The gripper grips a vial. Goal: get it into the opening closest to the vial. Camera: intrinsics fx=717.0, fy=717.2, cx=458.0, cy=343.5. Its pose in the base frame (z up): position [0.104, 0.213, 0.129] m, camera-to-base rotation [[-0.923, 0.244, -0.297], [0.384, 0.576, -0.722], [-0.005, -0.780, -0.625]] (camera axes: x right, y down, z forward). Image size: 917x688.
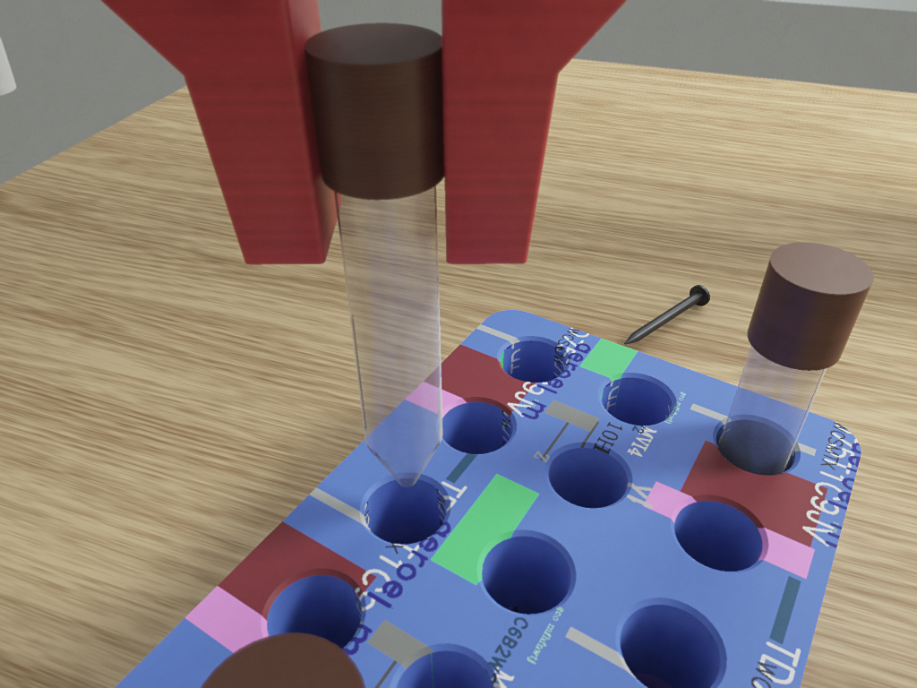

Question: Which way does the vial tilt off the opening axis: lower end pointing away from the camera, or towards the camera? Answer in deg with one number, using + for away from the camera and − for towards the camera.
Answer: 0

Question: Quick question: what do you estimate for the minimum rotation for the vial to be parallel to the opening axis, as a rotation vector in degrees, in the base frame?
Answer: [0, 0, 0]

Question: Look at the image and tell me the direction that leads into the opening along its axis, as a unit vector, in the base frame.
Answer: [0.00, 0.00, -1.00]

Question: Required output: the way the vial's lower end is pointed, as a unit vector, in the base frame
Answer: [0.00, 0.00, -1.00]

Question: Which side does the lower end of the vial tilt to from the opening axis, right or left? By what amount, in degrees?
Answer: 0 degrees

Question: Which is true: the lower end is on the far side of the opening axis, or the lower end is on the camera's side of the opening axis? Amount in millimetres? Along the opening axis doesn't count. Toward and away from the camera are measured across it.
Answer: far side, 0.6 mm

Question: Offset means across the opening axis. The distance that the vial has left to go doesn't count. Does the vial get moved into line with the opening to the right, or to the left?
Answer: left

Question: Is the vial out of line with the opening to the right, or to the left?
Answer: right

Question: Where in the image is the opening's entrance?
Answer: [405, 507]

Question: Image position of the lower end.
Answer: [407, 480]

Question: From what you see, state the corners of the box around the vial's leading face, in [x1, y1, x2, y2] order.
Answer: [398, 473, 416, 487]

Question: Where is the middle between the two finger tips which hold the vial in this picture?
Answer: [390, 229]

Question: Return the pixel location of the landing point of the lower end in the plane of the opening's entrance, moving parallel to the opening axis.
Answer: [409, 504]

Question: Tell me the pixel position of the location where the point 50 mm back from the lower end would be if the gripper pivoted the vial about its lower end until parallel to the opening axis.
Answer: [386, 206]
